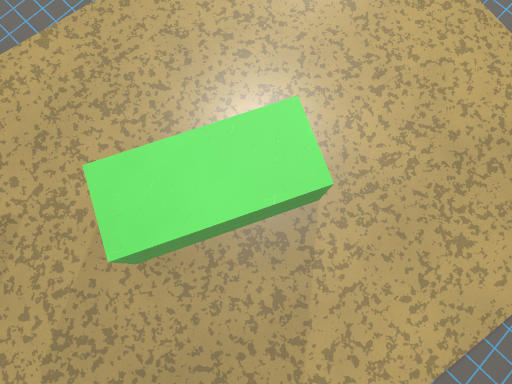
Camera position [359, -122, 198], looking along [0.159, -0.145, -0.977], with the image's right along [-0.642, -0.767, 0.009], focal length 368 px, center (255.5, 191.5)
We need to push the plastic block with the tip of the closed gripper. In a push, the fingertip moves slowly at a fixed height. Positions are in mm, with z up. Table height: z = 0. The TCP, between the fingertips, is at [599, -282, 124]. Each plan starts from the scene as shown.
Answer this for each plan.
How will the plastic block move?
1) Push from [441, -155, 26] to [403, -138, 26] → It slides, and turns clockwise by about 20° (seen from above).
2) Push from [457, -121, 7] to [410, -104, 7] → It slides, and turns counterclockwise by about 30° (seen from above).
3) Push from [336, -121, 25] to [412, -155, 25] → It slides, and turns counterclockwise by about 35° (seen from above).
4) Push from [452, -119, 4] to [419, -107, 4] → It slides, and turns counterclockwise by about 20° (seen from above).
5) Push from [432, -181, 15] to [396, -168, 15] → It slides, and turns clockwise by about 20° (seen from above).
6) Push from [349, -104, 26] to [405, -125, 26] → It slides, and turns clockwise by about 15° (seen from above).
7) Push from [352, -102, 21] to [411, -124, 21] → It slides, and turns clockwise by about 15° (seen from above).
